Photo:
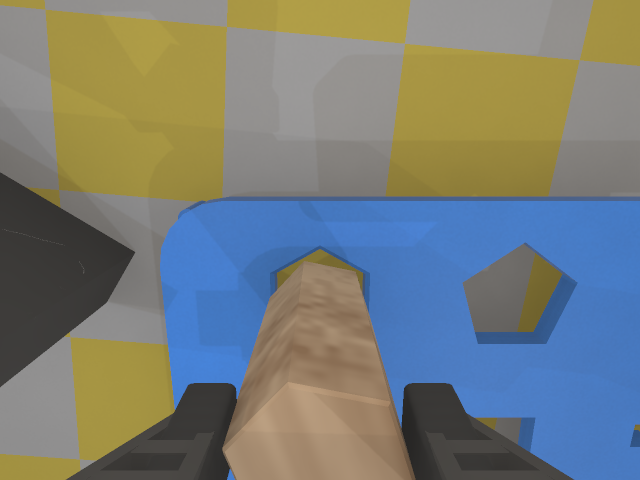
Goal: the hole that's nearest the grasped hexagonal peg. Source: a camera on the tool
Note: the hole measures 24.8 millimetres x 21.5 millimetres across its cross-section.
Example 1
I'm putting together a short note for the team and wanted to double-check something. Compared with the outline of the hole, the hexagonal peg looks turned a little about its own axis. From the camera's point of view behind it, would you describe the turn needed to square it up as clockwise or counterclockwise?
Clockwise
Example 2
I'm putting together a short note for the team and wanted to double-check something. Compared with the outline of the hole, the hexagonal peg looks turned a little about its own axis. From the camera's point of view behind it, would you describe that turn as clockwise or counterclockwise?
Counterclockwise
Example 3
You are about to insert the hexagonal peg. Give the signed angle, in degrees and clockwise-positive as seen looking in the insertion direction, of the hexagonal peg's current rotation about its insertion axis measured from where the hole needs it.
-18°
